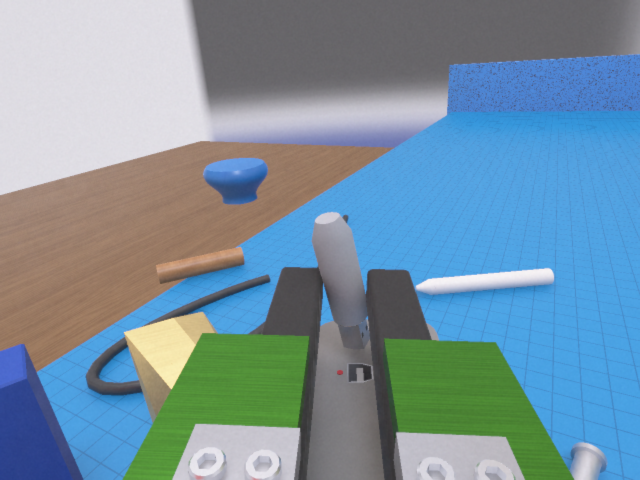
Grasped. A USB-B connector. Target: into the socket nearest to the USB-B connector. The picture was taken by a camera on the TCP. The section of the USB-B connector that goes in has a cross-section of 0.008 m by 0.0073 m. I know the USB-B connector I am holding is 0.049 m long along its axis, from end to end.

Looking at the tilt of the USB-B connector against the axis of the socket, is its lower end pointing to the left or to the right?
Right
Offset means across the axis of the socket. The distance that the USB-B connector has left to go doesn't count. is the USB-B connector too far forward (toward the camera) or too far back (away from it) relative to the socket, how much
too far back, 10.0 mm
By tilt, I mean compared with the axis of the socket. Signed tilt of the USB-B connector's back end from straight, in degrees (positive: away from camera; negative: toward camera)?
-5°
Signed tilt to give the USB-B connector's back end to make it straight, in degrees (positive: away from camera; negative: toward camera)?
+5°
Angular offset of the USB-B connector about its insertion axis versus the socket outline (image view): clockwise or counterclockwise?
clockwise
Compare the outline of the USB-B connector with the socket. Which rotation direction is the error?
Clockwise
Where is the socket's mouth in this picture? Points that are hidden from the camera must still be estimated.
(359, 372)
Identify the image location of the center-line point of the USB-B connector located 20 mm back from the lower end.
(346, 296)
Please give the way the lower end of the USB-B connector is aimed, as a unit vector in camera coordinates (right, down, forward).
[0.23, 0.86, 0.45]
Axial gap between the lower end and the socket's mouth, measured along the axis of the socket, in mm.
4.8 mm
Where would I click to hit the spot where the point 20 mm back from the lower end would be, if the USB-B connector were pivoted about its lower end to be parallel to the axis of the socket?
(356, 292)
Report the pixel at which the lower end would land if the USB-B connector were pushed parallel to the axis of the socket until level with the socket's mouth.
(358, 352)
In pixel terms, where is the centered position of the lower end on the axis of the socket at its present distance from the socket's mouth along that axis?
(359, 361)
